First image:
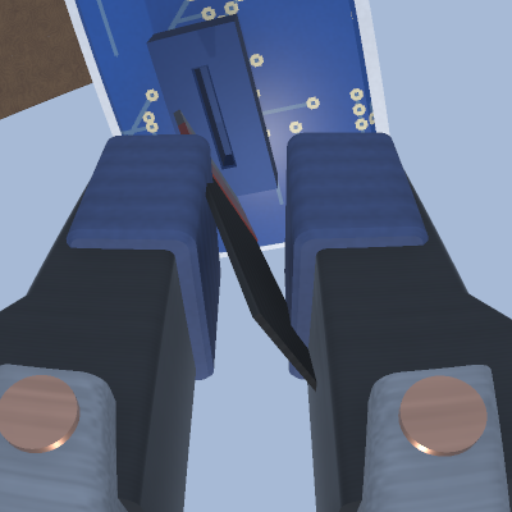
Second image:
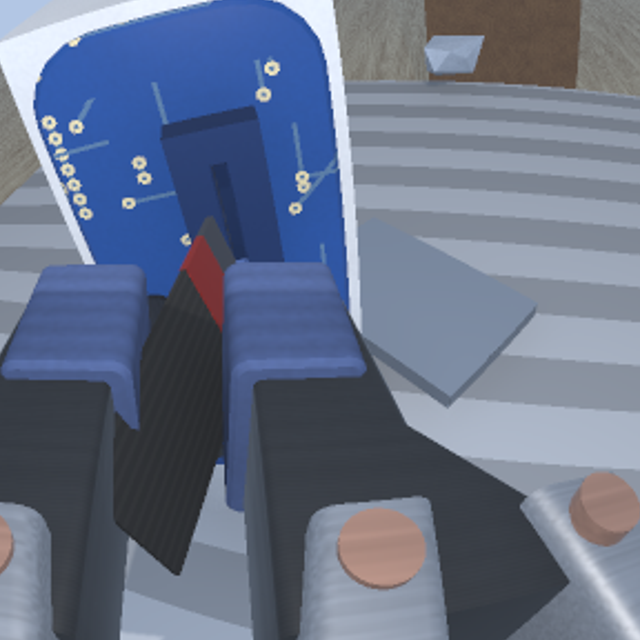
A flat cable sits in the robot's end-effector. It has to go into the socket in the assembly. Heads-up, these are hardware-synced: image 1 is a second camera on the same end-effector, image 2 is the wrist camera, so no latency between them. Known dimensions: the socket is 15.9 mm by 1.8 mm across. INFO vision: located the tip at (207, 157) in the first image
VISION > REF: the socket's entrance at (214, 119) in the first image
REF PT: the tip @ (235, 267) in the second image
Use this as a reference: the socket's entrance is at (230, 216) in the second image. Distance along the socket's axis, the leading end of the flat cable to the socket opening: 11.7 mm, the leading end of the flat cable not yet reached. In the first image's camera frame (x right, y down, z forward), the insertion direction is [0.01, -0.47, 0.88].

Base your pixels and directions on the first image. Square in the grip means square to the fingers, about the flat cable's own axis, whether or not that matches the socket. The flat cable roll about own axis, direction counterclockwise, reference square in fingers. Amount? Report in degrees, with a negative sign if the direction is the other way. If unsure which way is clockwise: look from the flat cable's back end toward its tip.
26

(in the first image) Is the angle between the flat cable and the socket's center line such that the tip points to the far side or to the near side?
Far side

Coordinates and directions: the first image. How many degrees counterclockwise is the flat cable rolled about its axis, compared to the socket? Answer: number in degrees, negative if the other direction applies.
14

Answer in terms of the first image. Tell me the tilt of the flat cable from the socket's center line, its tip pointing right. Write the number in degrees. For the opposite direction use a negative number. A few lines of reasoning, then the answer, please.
Tip at (207, 157)
30 mm back along its center line: (281, 324)
If it were straight, that would be at (165, 337)
The difference has a component of 109.2 px right
At about 12.76 px/mm, that's 109.2 / 12.76 = 8.6 mm
Its back end leans asin(8.6 / 30) = 17° that way, so its tip points left
Answer: -17
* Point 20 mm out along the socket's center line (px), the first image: (196, 192)
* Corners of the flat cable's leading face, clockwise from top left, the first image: (173, 113), (179, 109), (237, 197), (231, 201)
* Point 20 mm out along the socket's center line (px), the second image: (243, 314)
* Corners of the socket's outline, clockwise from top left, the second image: (211, 167), (225, 164), (246, 259), (234, 261)
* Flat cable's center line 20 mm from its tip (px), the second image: (187, 395)
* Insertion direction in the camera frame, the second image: [-0.03, -0.64, 0.76]
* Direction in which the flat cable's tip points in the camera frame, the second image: [0.27, -0.63, 0.73]
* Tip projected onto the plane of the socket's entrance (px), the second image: (228, 215)
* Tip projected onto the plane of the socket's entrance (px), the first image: (216, 119)
